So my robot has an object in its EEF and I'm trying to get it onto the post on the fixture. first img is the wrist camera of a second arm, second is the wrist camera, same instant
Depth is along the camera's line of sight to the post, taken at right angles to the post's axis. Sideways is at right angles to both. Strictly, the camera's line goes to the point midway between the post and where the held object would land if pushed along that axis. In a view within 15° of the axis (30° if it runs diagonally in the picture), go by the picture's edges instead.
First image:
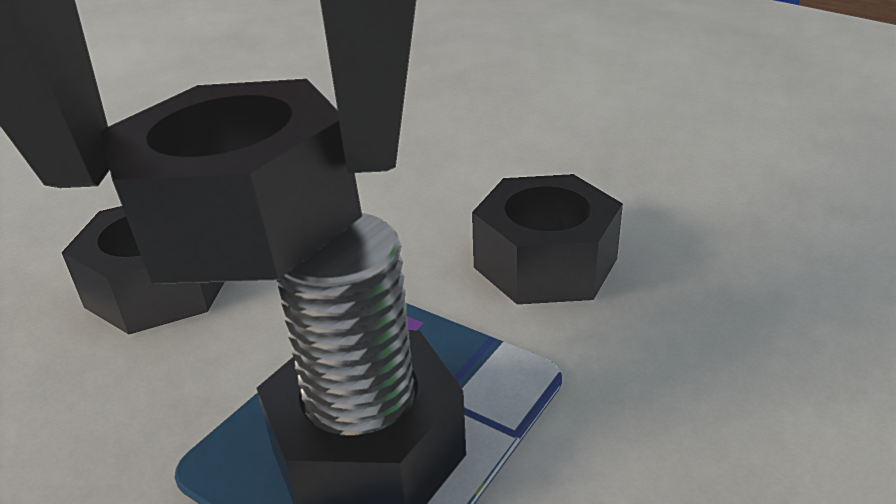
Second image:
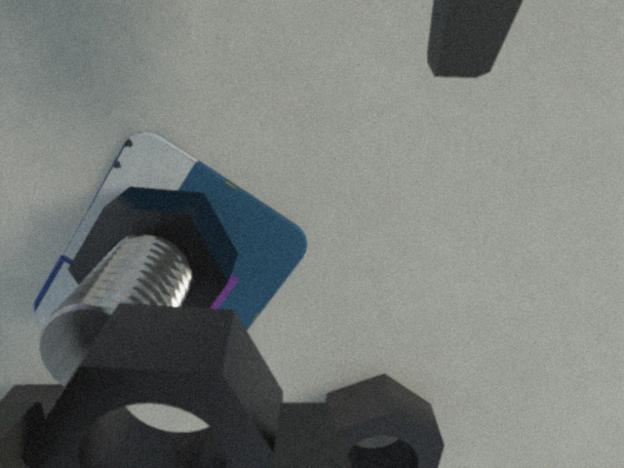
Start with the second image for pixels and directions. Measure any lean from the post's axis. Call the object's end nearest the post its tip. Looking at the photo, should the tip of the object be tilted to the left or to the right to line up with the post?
To the right.
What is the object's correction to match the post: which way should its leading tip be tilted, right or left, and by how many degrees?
Right, 2 degrees
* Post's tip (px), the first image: (336, 242)
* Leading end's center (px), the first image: (247, 222)
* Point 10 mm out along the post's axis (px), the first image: (327, 185)
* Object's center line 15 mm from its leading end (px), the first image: (223, 136)
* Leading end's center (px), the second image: (177, 385)
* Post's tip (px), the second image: (93, 355)
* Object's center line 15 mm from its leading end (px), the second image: (156, 451)
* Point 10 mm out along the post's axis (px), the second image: (66, 393)
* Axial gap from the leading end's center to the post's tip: 1.0 mm
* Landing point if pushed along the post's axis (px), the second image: (179, 381)
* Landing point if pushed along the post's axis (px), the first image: (249, 227)
